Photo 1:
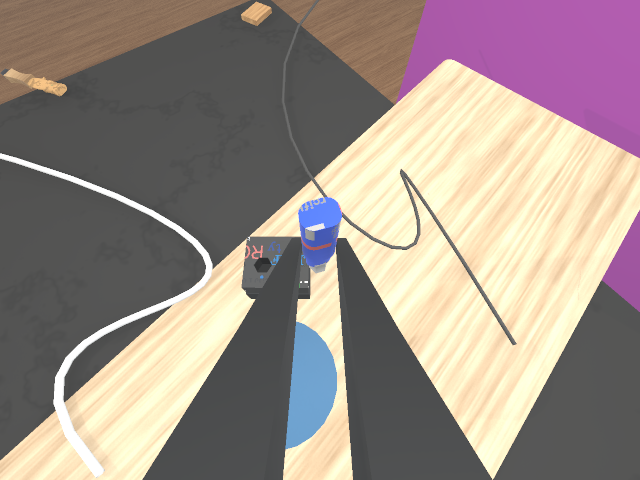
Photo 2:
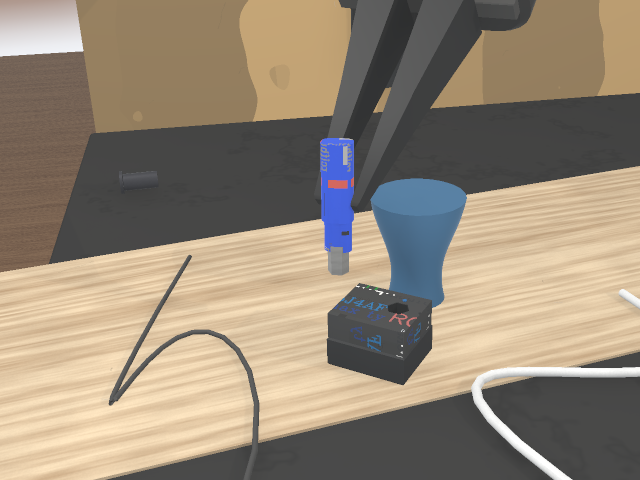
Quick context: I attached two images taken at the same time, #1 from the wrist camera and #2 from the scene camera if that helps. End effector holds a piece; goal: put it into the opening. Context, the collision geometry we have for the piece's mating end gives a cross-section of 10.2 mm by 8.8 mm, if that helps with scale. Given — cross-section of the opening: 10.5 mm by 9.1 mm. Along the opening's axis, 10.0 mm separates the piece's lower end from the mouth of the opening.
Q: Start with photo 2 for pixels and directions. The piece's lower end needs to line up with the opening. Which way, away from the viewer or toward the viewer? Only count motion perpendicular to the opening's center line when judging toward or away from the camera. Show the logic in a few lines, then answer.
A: Photo 2: tip at (338, 271), opening at (398, 308)
Photo 1: tip at (318, 265), opening at (262, 264)
Let g be the gap along the axis, d the offset away from photo 2's camera, and s the offset to the right in photo 2
s ≈ -27.8 mm
In photo 2 it looks 16.9 mm out along the axis: 0.86 g + 0.51 d + 0.02 s = 16.9
In photo 1 it looks -14.7 mm out along the axis: 0.37 g - 0.93 d + 0.08 s = -14.7
Solving: g = 10.0 mm, d = 17.4 mm
Answer: Toward
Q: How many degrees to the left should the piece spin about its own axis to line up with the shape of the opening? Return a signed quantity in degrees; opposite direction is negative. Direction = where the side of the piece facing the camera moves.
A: 17
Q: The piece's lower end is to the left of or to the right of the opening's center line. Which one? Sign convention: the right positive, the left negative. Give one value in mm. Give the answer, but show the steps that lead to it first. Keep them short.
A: Tip at (338, 271), opening at (398, 308)
Gap along the axis ≈ 10.0 mm
Pushed straight in, it lands at (338, 289)
Its miss has a component of 59.1 px to the left
Scale that way ≈ 2.12 px/mm
Offset = 59.1 / 2.12 = 27.9 mm
Answer: -27.9
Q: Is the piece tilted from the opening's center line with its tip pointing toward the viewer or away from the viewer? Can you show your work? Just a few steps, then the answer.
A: Tip at (338, 271)
50 mm back along its center line: (337, 171)
If it were straight, that would be at (336, 173)
The difference has a component of 2.0 px away from the viewer
At about 0.8 px/mm, that's 2.0 / 0.8 = 2.5 mm
Its back end leans asin(2.5 / 50) = 3° that way, so its tip points toward the viewer
Answer: Toward
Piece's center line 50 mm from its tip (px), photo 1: (319, 229)
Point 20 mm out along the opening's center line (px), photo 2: (398, 269)
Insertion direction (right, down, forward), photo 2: [0.03, 0.90, 0.43]
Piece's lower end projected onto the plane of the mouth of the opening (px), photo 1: (318, 270)
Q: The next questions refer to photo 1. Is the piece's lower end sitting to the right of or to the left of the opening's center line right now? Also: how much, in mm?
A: Right, 30.2 mm
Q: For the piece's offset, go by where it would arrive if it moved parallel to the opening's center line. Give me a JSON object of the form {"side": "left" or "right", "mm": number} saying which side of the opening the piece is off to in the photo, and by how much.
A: {"side": "right", "mm": 30.2}
